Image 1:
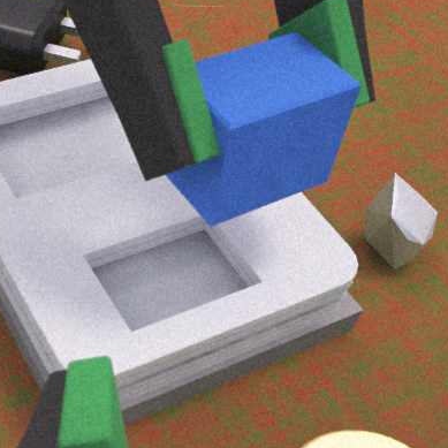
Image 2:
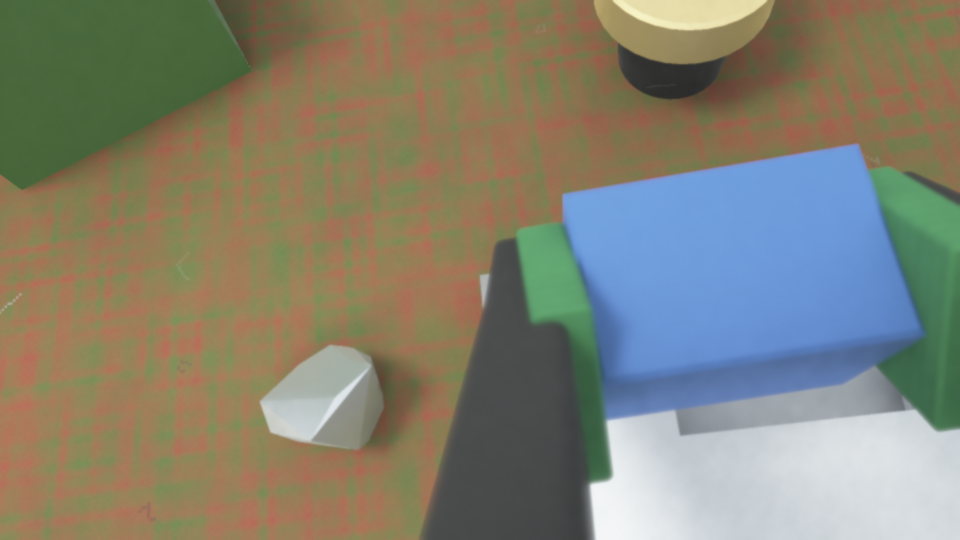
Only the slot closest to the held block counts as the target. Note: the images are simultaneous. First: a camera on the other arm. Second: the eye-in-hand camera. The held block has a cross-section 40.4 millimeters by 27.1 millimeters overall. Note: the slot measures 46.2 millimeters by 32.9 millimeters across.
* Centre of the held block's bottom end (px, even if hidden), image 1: (242, 177)
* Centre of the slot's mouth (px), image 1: (172, 268)
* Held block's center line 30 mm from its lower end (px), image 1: (264, 82)
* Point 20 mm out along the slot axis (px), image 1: (180, 221)
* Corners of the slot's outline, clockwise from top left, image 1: (82, 255), (208, 212), (262, 282), (131, 332)
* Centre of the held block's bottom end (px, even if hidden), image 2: (696, 325)
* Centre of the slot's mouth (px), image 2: (780, 340)
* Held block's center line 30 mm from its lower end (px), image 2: (731, 263)
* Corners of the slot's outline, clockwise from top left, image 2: (650, 279), (874, 251), (924, 408), (680, 435)
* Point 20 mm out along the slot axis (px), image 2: (808, 308)
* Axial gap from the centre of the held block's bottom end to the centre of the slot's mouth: 26.8 mm
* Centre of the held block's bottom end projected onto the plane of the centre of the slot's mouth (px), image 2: (676, 366)
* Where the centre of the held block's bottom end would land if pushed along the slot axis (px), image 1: (225, 242)
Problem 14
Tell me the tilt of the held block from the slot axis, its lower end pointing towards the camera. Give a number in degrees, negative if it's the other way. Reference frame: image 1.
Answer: +2
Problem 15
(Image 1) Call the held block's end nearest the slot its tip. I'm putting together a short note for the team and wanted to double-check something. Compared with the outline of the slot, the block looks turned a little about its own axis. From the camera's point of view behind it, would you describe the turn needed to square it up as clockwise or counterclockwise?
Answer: Clockwise
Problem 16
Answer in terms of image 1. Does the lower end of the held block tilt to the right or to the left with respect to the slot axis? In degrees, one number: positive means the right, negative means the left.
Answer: +1
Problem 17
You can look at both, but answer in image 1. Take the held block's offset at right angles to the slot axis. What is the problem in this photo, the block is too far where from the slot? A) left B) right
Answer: B
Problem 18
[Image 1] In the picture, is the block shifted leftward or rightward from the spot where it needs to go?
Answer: It's shifted rightward.
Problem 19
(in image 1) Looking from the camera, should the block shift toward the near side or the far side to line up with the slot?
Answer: Near side
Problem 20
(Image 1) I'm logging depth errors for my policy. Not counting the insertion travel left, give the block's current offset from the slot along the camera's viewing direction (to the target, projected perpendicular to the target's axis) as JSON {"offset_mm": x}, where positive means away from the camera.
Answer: {"offset_mm": 15.6}
